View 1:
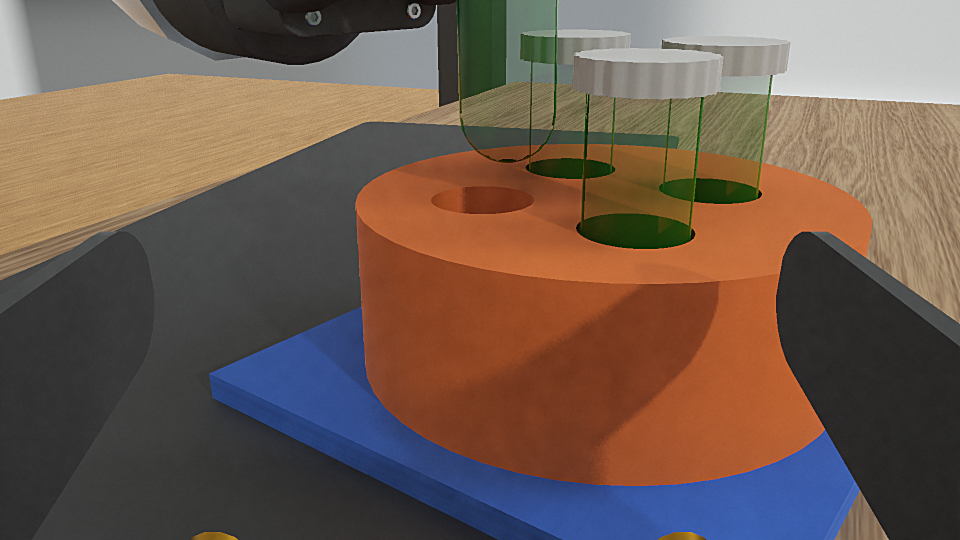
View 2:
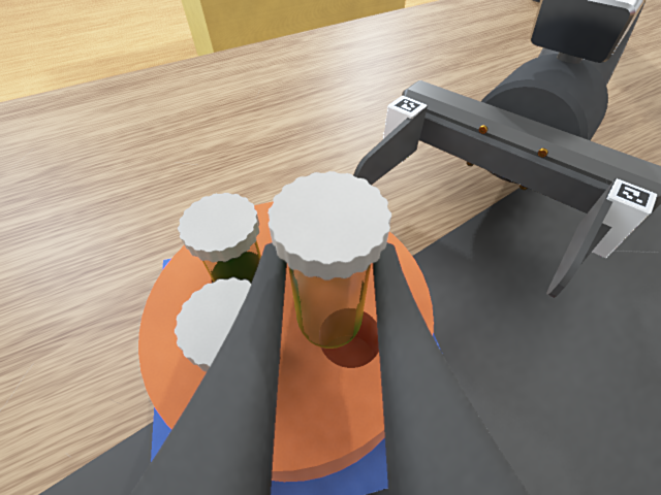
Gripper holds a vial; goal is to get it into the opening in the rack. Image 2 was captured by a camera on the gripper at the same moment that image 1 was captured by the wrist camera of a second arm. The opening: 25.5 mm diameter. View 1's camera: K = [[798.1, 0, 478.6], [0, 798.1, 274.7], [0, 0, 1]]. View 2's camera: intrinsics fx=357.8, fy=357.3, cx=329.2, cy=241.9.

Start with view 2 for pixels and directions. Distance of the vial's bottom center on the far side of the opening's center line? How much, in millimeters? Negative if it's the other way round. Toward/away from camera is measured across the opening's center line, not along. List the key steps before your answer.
View 2: bottom at [329, 328], opening at [350, 336]
View 1: bottom at [507, 161], opening at [482, 199]
Let g be the gap along the axis, d the offset away from view 2's camera, and s the offset to the right in view 2
s ≈ -8.2 mm
In view 2 it looks 2.4 mm out along the axis: 0.39 g + 0.92 d + 0.07 s = 2.4
In view 1 it looks 9.5 mm out along the axis: 0.96 g - 0.21 d - 0.16 s = 9.5
Solving: g = 8.5 mm, d = -0.4 mm
Answer: -0.4
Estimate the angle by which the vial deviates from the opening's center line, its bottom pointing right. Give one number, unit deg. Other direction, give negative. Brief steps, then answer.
Bottom at [329, 328]
50 mm back along its center line: [329, 251]
If it were straight, that would be at [326, 251]
The difference has a component of 2.9 px right
At about 3.64 px/mm, that's 2.9 / 3.64 = 0.8 mm
Its rear end leans asin(0.8 / 50) = 1° that way, so its bottom points left
Answer: -1
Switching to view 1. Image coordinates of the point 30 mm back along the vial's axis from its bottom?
[507, 35]
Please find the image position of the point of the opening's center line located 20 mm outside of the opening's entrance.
[482, 117]
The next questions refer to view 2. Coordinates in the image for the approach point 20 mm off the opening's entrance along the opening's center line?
[351, 314]
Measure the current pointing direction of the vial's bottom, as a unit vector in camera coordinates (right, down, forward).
[0.00, 0.61, 0.79]
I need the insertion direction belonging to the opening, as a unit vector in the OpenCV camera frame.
[0.02, 0.61, 0.79]
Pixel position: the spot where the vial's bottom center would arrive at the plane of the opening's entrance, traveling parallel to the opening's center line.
[329, 336]
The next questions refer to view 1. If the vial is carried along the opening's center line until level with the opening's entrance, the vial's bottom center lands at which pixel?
[507, 193]
